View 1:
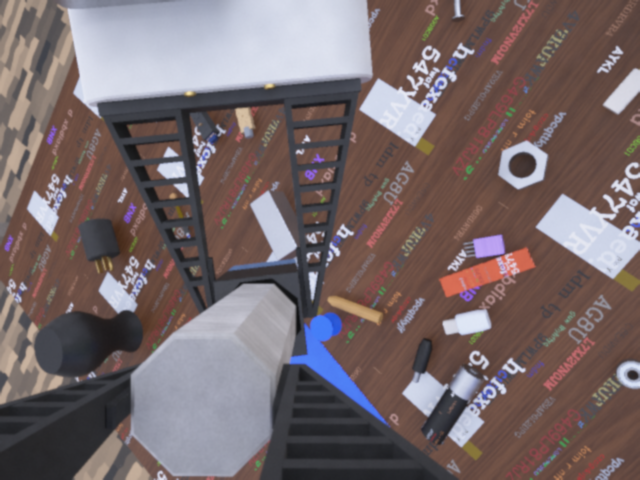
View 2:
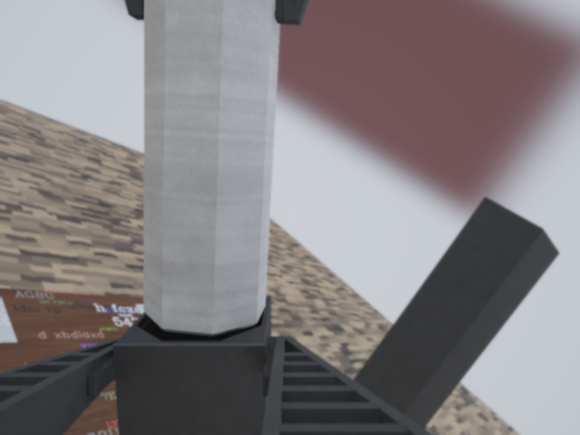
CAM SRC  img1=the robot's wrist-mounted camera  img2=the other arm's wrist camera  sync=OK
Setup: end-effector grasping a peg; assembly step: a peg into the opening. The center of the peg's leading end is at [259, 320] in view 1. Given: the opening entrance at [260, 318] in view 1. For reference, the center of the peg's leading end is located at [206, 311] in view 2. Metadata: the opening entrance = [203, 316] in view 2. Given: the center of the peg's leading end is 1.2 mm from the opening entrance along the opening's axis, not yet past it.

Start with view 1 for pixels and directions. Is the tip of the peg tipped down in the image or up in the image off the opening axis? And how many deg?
1 degree down
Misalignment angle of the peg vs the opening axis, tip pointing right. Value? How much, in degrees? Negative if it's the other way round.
3
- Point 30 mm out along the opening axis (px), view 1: [256, 332]
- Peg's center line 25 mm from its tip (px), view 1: [251, 331]
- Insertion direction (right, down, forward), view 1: [-0.07, -0.03, 1.00]
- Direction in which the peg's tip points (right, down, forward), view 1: [-0.01, -0.01, 1.00]
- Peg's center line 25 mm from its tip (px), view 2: [208, 233]
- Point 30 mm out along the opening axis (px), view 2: [200, 221]
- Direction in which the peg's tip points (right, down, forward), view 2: [-0.06, 0.98, 0.17]
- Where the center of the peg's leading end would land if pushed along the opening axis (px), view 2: [206, 315]
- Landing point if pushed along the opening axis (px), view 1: [259, 319]
